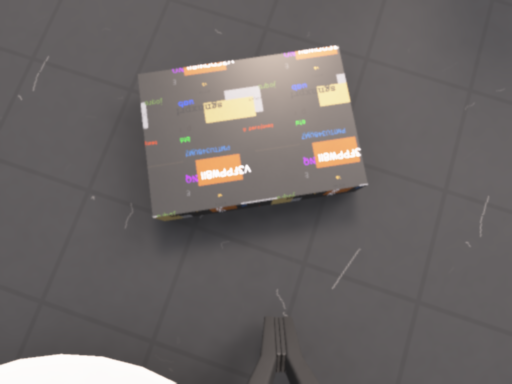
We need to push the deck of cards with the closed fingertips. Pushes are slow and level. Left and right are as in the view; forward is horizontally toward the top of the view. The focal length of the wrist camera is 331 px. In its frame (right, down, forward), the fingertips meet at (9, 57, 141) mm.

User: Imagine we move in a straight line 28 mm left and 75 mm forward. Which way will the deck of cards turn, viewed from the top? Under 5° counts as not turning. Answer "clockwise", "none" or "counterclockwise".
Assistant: clockwise
